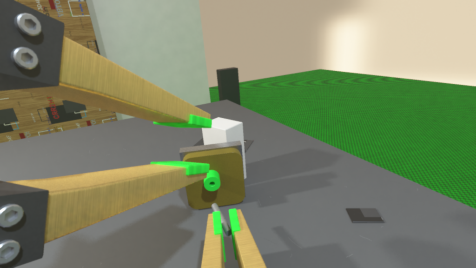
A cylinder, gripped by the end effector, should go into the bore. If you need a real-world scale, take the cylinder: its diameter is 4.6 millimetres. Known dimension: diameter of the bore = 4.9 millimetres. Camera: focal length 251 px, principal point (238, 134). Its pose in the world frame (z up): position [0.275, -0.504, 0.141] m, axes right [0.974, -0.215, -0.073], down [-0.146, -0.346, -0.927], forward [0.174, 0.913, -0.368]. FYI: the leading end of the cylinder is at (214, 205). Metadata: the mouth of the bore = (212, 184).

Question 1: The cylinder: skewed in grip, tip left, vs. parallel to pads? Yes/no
yes

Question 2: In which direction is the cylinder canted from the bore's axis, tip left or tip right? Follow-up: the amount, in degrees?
13.6° left

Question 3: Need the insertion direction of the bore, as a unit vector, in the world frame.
[0.07, 1.00, 0.00]

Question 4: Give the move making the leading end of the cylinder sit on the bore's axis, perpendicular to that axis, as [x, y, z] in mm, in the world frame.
[-0.1, 0.0, 3.3]

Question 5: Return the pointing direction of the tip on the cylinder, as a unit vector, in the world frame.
[-0.16, 0.99, -0.04]

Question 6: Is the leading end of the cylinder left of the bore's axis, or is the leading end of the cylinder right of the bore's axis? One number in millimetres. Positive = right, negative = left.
+0.2

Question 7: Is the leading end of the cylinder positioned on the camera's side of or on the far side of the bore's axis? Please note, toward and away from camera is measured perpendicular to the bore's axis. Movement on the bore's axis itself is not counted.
far side
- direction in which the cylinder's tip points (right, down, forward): [-0.37, -0.28, 0.89]
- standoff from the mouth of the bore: 26.2 mm
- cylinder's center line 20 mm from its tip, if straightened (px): (215, 223)
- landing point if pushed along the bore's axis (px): (212, 187)
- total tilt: 13.9°
